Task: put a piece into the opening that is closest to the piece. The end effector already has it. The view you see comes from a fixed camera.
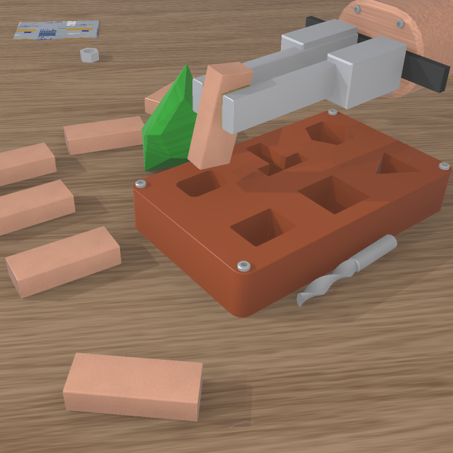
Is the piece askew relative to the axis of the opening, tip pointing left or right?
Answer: left
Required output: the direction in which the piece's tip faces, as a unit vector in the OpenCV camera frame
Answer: [-0.20, 0.80, 0.57]
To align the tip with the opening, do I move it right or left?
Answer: left
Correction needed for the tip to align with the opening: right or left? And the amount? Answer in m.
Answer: left, 0.0033 m
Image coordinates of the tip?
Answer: (208, 160)
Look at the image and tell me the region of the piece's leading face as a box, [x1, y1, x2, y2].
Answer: [186, 152, 230, 170]
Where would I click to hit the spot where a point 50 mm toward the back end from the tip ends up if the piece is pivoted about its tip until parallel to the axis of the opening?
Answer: (210, 79)
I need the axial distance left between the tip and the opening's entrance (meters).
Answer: 0.0136 m
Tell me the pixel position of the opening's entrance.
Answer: (202, 183)
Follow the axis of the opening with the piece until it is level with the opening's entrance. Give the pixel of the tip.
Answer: (208, 180)
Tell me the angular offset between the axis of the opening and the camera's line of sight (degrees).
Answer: 58°
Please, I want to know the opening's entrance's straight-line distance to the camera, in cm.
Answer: 37.1 cm
